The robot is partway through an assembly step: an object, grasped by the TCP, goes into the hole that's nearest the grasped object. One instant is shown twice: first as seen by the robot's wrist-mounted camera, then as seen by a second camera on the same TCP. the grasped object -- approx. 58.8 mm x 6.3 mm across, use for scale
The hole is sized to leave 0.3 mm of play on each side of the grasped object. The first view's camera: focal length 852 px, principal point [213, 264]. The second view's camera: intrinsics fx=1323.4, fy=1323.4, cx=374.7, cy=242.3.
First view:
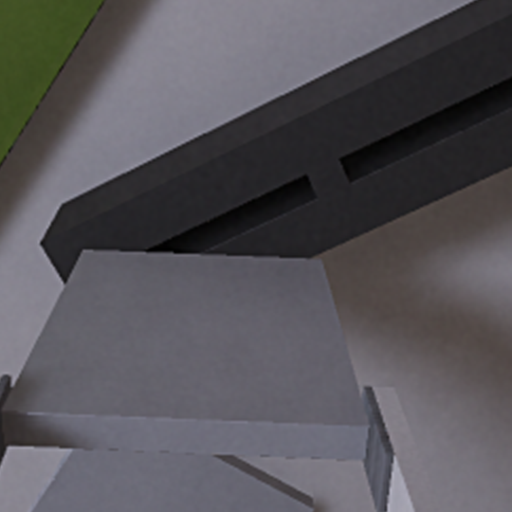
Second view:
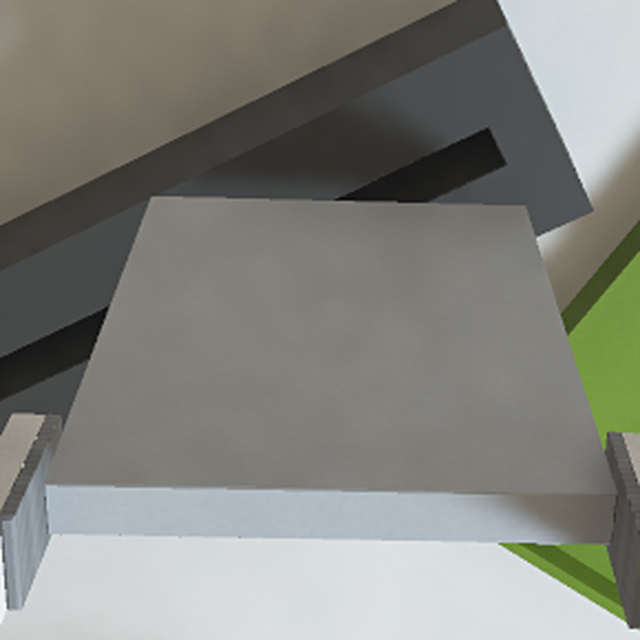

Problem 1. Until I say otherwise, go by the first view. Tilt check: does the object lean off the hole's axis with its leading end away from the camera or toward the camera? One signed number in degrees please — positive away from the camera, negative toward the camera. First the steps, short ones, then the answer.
If it were straight, the object would be seen about 22° from end-on
It's seen about 20° from end-on
Its tail end leans 22 - 20 = 2° toward the camera, so its leading end points away from the camera
Answer: +2
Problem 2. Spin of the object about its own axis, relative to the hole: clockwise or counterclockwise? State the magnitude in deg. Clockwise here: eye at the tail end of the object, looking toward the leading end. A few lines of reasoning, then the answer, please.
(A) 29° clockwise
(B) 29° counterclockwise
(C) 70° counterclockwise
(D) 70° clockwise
Across its leading end, its midline runs from [83, 261] to [320, 270]
Matched to the hole, that would run from [98, 314] to [310, 216]
So it's rolled about 29° clockwise
Answer: A
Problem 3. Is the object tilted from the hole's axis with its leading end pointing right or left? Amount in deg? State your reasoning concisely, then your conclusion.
Leading end at [201, 266]
50 mm back along its center line: [192, 355]
If it were straight, that would be at [197, 362]
The difference has a component of 5.2 px left
At about 5.18 px/mm, that's 5.2 / 5.18 = 1.0 mm
Its tail end leans asin(1.0 / 50) = 1° that way, so its leading end points right
Answer: right, 1°
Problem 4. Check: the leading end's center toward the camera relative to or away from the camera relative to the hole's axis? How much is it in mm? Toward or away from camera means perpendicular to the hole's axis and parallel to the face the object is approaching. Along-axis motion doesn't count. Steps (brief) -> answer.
The first view: leading end at [201, 266], hole at [206, 236]
The second view: leading end at [338, 219], hole at [334, 222]
Let g be the gap along the axis, d the offset away from the first view's camera, and s the offset to the right in the first view
s ≈ -0.9 mm
In the first view it looks 7.4 mm out along the axis: 0.34 g + 0.94 d + 0.01 s = 7.4
In the second view it looks -0.6 mm out along the axis: 0.36 g - 0.93 d + 0.05 s = -0.6
Solving: g = 9.7 mm, d = 4.4 mm
Answer: away, 4.4 mm
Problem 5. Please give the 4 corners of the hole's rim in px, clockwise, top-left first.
[98, 272], [306, 174], [318, 198], [111, 294]
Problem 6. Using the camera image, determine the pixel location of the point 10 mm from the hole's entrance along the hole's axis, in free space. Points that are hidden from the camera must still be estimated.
[206, 250]
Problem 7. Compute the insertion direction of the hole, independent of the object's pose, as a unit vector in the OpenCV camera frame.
[0.00, -0.37, 0.93]
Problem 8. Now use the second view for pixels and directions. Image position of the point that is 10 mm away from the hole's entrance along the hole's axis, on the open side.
[332, 244]
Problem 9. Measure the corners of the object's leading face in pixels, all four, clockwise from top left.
[151, 195], [525, 205], [522, 241], [153, 232]
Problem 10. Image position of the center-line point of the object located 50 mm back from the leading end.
[335, 374]
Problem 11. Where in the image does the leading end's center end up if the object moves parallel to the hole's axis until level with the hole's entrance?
[340, 197]
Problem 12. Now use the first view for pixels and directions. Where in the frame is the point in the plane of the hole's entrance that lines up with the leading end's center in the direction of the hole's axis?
[202, 252]
